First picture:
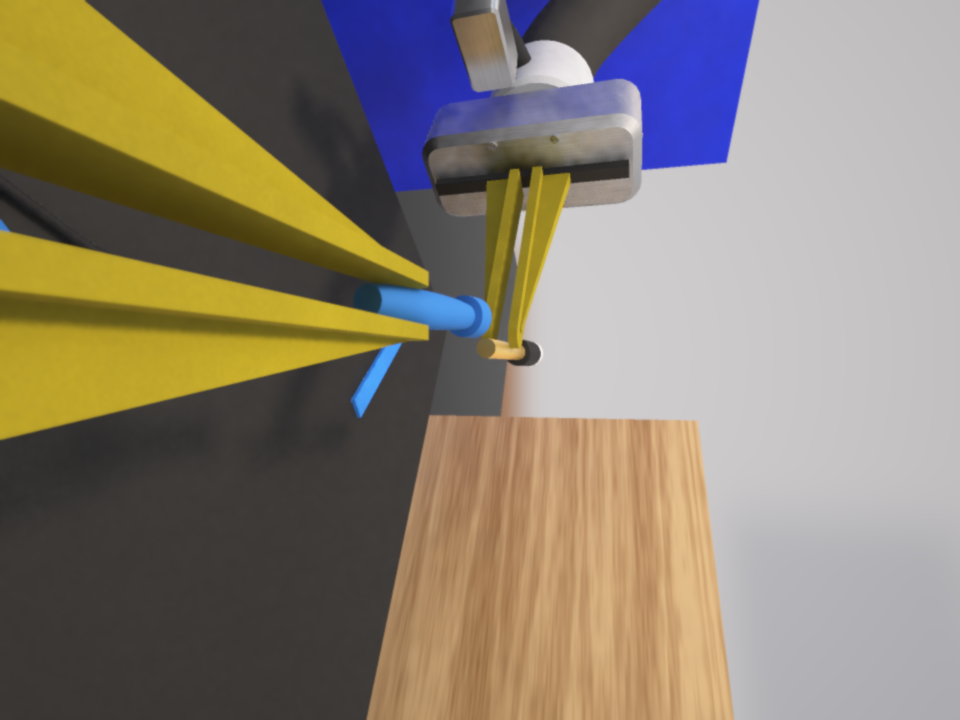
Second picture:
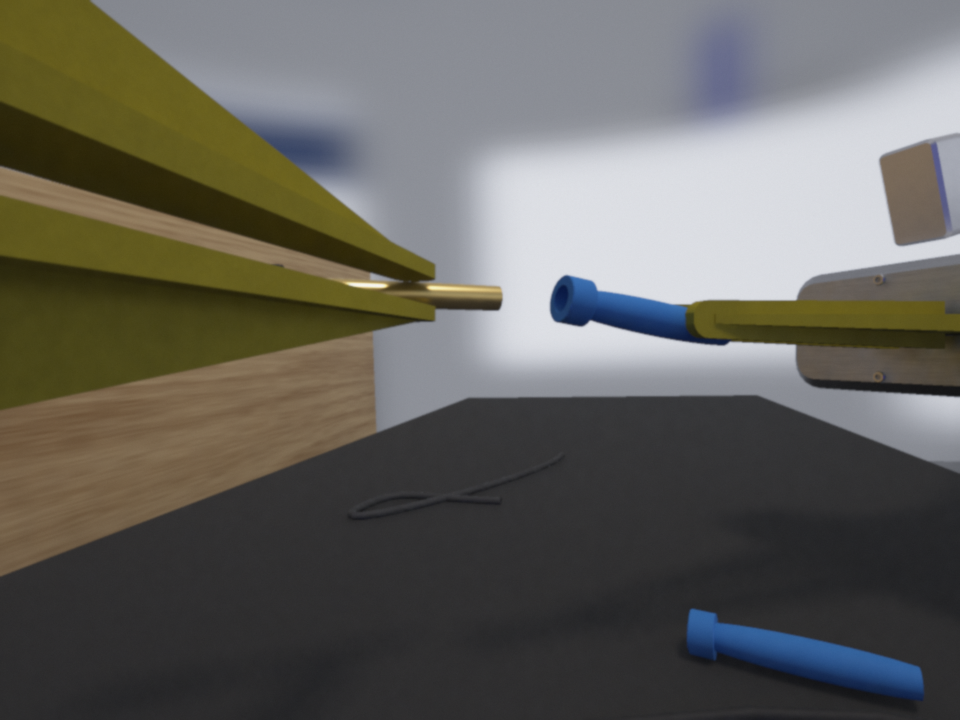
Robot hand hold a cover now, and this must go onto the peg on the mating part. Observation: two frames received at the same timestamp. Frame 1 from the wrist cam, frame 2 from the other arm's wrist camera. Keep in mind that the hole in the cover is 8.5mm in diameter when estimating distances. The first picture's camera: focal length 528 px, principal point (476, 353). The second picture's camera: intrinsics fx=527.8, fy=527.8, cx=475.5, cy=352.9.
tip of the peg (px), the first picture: (486, 348)
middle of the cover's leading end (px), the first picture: (473, 317)
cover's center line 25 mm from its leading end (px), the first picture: (440, 312)
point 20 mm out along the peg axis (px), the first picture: (471, 346)
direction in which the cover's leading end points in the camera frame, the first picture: [0.42, 0.01, 0.91]
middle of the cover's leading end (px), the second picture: (561, 298)
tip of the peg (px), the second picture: (498, 298)
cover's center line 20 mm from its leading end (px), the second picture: (616, 310)
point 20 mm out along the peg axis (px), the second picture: (555, 300)
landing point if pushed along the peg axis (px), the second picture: (511, 296)
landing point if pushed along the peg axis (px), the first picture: (484, 321)
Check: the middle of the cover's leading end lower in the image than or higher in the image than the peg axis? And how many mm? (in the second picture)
higher, 0.7 mm
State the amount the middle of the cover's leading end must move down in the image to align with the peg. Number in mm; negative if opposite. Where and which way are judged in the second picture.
0.7
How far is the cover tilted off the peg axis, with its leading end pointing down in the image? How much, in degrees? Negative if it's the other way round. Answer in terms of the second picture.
-9
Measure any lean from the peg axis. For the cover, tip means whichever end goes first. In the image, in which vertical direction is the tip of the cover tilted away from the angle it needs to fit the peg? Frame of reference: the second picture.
Up
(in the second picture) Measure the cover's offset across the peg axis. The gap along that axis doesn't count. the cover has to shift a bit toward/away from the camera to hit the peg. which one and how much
away, 10.6 mm
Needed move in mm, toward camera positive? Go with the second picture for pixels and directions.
-10.6 mm
